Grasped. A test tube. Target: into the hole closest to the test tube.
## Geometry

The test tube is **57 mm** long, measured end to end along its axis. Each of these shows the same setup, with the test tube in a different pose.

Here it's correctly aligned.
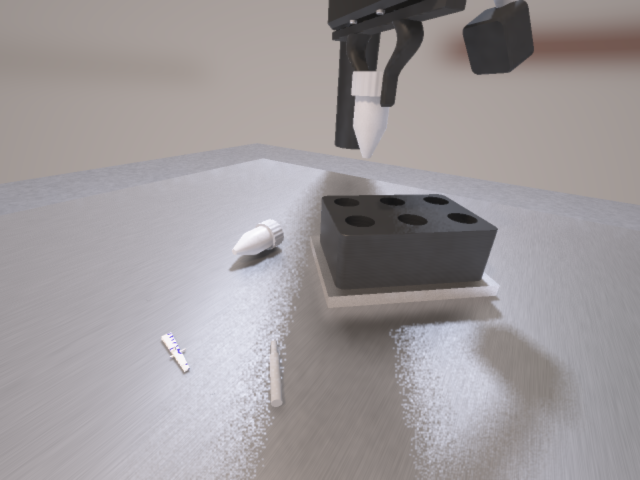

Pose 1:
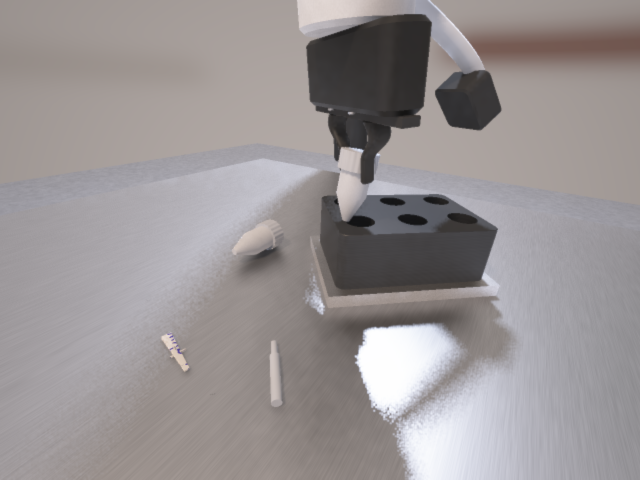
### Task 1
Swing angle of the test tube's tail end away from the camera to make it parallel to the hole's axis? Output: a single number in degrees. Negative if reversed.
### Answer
-4
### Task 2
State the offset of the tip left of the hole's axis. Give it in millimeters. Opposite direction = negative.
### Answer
12.0
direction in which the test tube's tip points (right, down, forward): [-0.17, 0.91, 0.39]

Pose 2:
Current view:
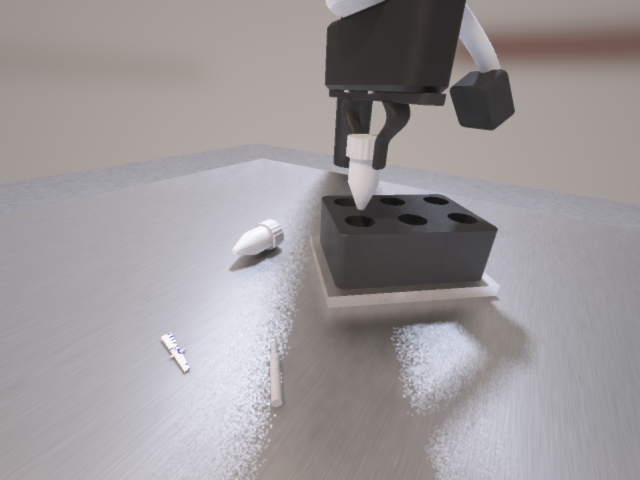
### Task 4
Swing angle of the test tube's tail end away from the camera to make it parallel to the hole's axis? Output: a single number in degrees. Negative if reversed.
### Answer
0
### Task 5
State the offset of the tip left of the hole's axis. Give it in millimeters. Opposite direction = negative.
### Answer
0.3
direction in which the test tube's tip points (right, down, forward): [-0.03, 0.90, 0.44]

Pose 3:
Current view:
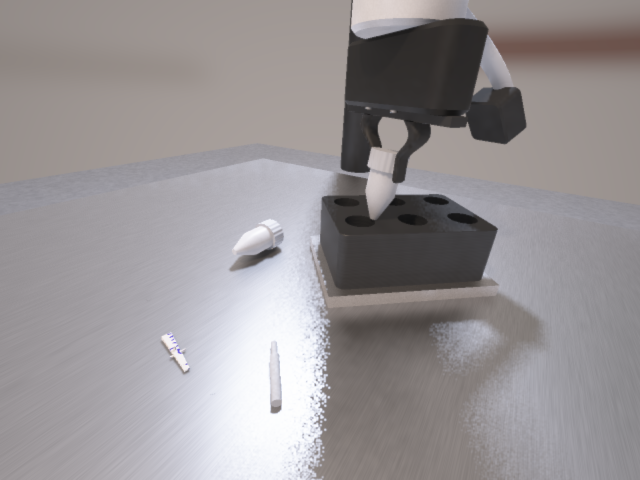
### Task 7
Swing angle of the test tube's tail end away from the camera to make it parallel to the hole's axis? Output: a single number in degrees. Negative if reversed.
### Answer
-4
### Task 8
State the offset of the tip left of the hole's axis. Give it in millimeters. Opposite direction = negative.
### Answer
-11.2
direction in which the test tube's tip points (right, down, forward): [-0.17, 0.90, 0.40]

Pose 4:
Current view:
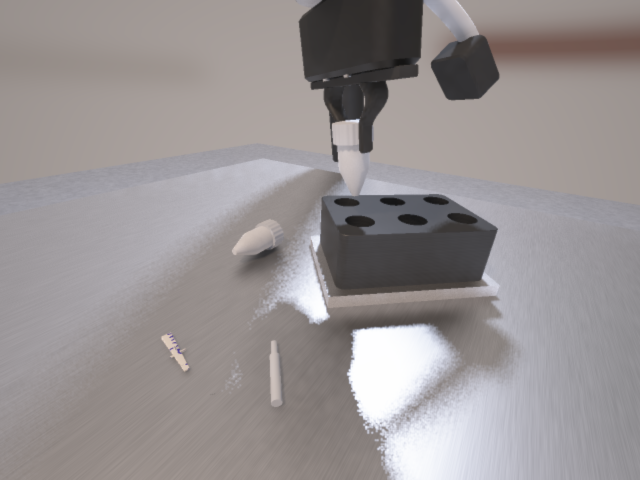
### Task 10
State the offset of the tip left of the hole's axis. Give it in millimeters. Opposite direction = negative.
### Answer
5.8
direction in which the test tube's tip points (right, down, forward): [0.10, 0.89, 0.44]

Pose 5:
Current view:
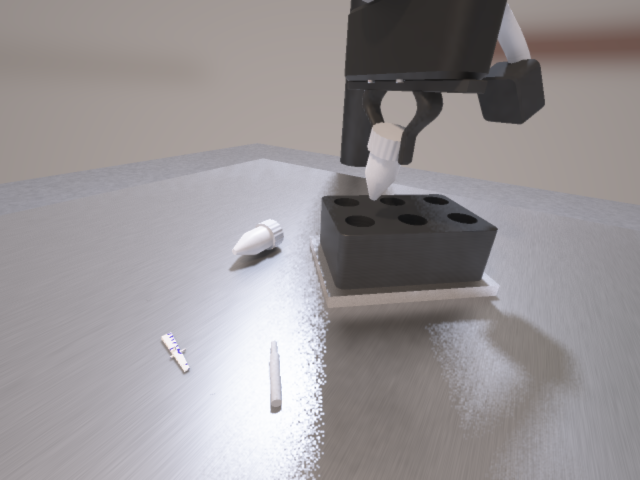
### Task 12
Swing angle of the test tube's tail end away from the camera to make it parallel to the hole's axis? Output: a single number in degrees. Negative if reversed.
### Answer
16
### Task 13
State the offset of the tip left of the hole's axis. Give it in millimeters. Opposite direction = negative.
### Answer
-8.8
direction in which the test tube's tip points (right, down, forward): [-0.13, 0.72, 0.68]

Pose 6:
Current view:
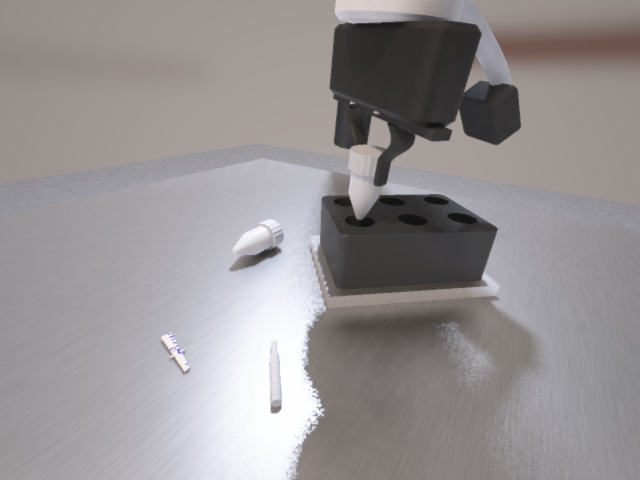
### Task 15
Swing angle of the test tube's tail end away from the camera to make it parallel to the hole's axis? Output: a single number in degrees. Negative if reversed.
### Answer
6
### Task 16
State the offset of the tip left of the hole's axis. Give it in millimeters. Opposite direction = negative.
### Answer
0.4
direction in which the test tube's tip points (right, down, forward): [-0.08, 0.83, 0.55]

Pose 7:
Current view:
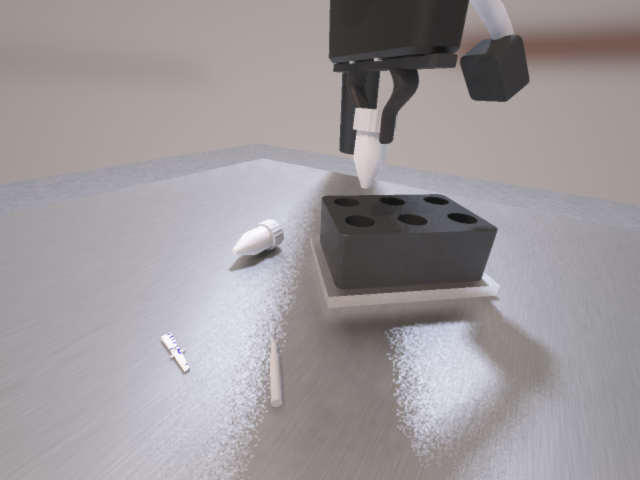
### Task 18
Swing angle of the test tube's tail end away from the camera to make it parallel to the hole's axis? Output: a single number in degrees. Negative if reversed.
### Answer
-3
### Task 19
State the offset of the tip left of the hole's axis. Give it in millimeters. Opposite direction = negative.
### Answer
-1.3
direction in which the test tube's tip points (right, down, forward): [-0.09, 0.91, 0.40]
